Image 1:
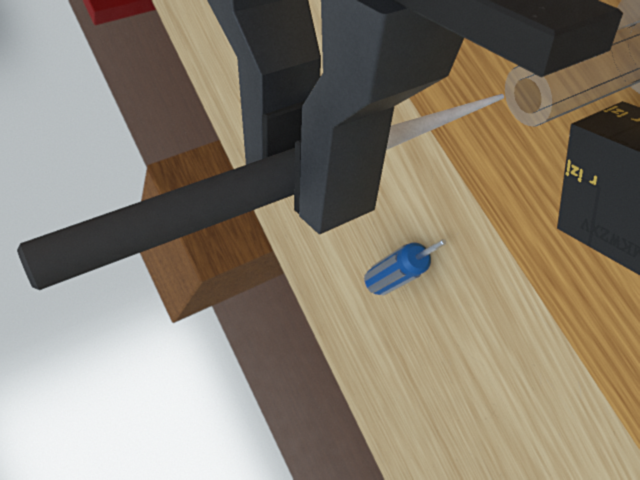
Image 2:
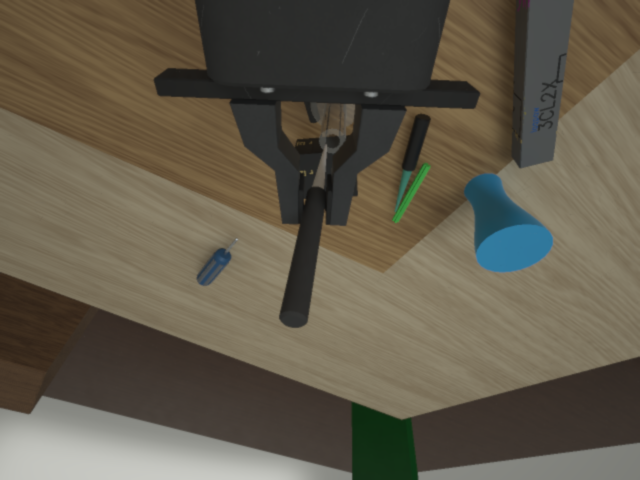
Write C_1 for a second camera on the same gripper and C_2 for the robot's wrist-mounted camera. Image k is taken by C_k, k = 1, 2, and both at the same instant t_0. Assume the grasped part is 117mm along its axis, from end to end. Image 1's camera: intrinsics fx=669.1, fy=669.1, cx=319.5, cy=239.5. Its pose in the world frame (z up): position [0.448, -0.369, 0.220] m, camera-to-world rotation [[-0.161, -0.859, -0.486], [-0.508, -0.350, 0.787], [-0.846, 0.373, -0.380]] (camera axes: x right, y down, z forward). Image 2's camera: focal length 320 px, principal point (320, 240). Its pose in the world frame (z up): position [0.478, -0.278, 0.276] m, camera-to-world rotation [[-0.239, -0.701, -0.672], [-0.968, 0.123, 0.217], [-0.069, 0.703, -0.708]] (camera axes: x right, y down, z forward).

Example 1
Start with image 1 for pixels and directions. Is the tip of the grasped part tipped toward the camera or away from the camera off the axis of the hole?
Toward
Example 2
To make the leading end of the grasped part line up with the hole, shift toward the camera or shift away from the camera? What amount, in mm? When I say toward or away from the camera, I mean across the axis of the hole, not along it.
3 mm toward
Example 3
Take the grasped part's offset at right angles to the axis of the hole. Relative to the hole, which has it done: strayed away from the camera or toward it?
away
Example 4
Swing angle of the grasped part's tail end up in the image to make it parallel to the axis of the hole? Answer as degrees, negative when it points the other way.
-1.3
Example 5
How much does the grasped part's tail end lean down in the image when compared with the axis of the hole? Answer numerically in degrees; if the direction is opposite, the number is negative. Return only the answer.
-1.3
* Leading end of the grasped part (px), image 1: (502, 96)
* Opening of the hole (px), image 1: (527, 96)
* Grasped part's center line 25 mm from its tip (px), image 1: (421, 125)
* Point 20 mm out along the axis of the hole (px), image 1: (466, 120)
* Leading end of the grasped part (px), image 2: (326, 145)
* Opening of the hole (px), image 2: (332, 141)
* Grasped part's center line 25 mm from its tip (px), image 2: (321, 168)
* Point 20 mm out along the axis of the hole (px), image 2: (330, 158)
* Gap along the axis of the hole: 5 mm
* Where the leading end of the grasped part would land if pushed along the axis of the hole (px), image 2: (326, 141)
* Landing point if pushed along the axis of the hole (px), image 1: (517, 90)
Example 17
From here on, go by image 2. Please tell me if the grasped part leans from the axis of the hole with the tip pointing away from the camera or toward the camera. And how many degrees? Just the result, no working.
0.3° toward
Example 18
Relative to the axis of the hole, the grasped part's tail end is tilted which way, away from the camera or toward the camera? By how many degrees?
0.3° away
